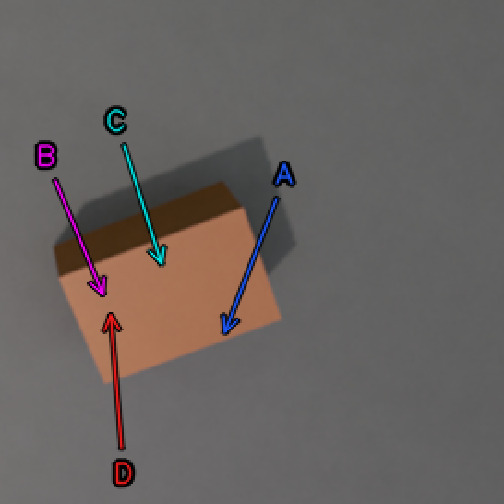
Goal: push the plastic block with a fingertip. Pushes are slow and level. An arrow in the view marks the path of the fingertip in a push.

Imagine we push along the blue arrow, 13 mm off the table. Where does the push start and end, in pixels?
From (276, 198) to (225, 331)

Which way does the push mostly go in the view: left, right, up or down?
down

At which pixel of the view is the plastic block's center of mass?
(164, 281)

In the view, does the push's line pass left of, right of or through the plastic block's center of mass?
Right of it

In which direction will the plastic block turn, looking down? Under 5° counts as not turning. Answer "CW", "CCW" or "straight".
CW
